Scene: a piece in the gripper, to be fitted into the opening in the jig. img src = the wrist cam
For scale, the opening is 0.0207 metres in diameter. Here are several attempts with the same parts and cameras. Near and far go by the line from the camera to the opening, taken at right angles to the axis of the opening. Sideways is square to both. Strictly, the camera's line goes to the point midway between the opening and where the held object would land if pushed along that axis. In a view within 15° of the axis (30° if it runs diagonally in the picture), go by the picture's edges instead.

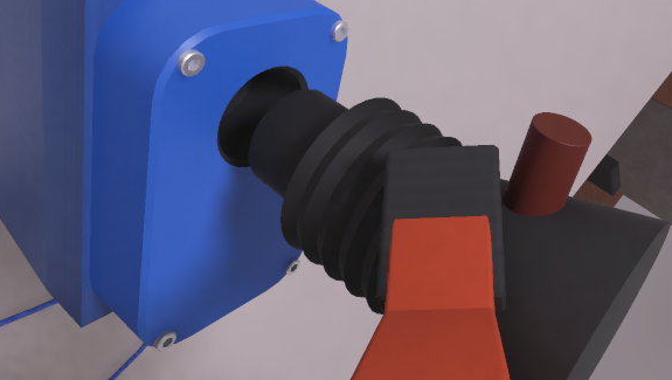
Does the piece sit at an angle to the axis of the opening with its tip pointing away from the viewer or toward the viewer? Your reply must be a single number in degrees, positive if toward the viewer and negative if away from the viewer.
0.0
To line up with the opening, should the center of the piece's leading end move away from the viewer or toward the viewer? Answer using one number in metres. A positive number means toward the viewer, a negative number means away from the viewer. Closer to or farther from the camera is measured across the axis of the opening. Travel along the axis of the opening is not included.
0.0000
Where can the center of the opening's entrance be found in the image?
[265, 117]
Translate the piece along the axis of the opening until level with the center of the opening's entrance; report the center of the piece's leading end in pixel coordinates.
[265, 117]
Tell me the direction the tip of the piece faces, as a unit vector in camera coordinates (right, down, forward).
[-0.79, -0.45, 0.42]

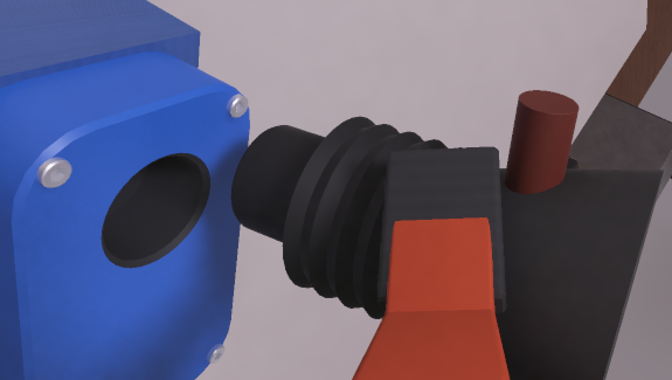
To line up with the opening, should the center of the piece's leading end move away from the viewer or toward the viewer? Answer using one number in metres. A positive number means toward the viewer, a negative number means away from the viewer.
+0.0057
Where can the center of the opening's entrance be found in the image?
[160, 210]
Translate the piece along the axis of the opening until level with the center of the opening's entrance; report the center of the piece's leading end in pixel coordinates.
[225, 152]
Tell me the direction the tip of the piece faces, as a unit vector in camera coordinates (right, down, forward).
[-0.91, -0.26, 0.33]
